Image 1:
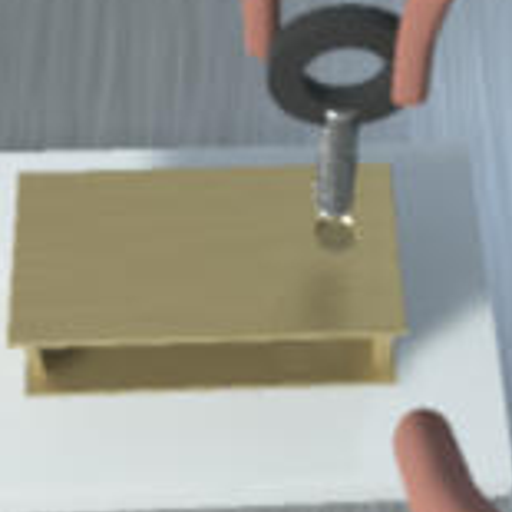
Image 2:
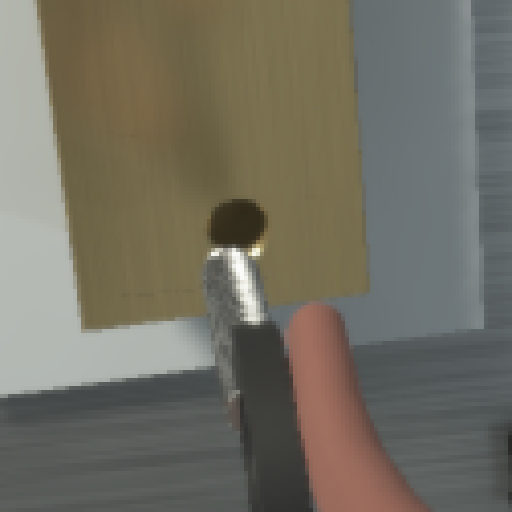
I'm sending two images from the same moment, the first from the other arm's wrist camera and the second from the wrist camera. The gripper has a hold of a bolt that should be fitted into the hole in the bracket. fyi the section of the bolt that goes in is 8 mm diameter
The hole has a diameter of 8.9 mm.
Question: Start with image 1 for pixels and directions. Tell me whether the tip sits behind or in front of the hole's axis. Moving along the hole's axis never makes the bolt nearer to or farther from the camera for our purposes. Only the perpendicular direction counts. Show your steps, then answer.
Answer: Image 1: tip at [333, 204], hole at [335, 233]
Image 2: tip at [229, 272], hole at [238, 229]
Let g be the gap along the axis, d the offset away from image 1's camera, and s the offset to the right in image 1
s ≈ -1.0 mm
In image 1 it looks 6.1 mm out along the axis: 0.55 g + 0.84 d = 6.1
In image 2 it looks -2.6 mm across the axis (right is positive): 0.96 d - 0.27 s = -2.6
Solving: g = 15.7 mm, d = -3.0 mm
Answer: in front

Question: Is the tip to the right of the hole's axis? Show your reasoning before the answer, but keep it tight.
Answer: Tip at [333, 204], hole at [335, 233]
Gap along the axis ≈ 15.8 mm
Pushed straight in, it lands at [330, 244]
Its miss has a component of 4.7 px to the left
Scale that way ≈ 4.53 px/mm
Offset = 4.7 / 4.53 = 1.0 mm
Answer: no
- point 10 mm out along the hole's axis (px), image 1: [338, 208]
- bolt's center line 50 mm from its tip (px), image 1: [346, 43]
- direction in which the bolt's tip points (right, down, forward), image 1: [-0.03, 0.49, 0.87]
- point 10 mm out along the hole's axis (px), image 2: [246, 259]
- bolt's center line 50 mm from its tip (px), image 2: [280, 498]
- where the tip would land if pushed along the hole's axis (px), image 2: [218, 222]

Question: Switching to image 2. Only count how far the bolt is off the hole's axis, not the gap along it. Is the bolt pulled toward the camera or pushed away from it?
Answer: pulled

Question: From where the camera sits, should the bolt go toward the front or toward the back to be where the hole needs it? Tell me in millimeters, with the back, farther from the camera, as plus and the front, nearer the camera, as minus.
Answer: +1.8 mm
